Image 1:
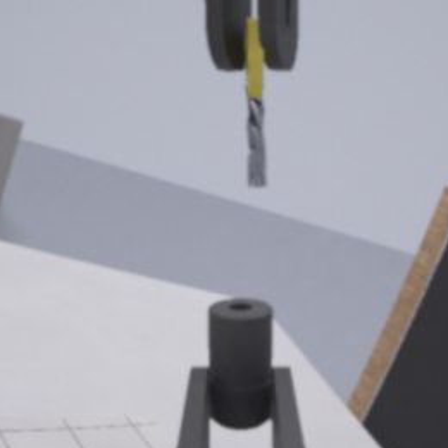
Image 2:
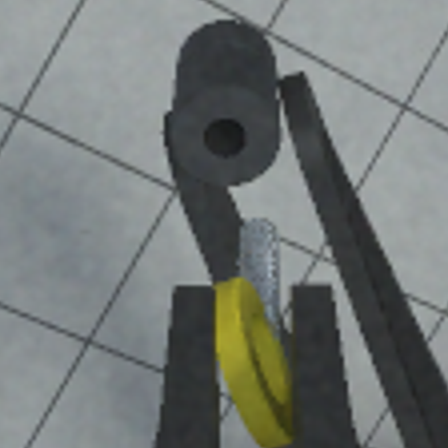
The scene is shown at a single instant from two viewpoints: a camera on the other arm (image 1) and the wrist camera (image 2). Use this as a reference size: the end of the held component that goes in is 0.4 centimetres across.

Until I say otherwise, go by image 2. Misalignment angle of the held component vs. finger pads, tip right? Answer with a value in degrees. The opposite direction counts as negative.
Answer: 2
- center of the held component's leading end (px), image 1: (257, 186)
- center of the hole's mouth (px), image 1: (240, 306)
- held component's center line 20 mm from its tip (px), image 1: (254, 76)
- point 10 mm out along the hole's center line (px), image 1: (240, 256)
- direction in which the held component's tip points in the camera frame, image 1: [0.03, 0.98, 0.17]
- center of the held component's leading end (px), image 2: (259, 234)
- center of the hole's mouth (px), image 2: (225, 138)
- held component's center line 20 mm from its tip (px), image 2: (255, 342)
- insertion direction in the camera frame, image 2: [-0.04, -0.27, 0.96]
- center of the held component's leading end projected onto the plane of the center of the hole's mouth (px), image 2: (256, 141)
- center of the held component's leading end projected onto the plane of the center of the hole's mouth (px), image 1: (257, 309)
